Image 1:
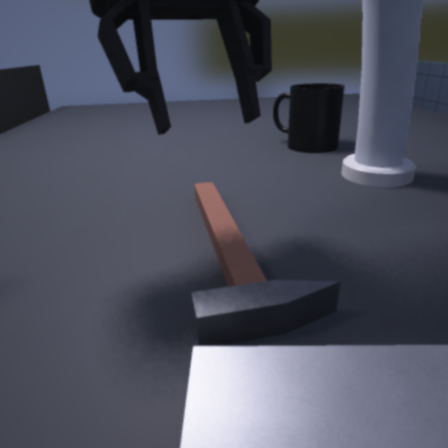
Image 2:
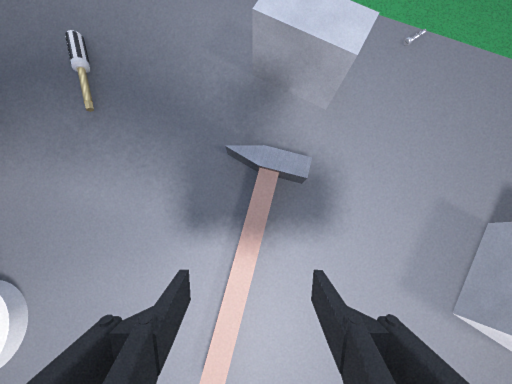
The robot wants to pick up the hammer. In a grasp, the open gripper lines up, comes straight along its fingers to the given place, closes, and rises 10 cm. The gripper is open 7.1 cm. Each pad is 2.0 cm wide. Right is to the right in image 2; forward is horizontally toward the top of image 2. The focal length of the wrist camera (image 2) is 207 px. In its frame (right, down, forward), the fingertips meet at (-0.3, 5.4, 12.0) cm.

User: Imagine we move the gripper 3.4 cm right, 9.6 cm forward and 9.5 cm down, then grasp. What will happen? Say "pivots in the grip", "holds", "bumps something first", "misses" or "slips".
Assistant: holds

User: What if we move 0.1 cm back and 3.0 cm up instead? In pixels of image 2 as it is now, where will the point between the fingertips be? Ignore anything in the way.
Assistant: (251, 304)

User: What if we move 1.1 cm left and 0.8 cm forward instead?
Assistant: (232, 270)

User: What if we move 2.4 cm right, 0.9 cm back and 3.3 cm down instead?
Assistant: (283, 287)

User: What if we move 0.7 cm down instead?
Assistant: (251, 282)
